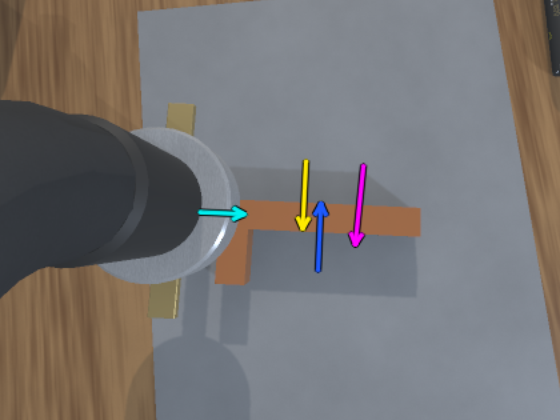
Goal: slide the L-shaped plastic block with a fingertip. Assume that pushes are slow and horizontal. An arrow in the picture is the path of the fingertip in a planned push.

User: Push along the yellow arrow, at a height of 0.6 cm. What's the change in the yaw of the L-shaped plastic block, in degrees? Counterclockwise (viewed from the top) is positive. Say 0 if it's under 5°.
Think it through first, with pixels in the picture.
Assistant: The push goes from [306, 161] to [302, 228].
In the picture, it goes mostly down.
The center of mass is at [302, 226].
The push's line passes through the center of mass.
Pushing down, through the center of mass, slides it with almost no turn.
Answer: 0
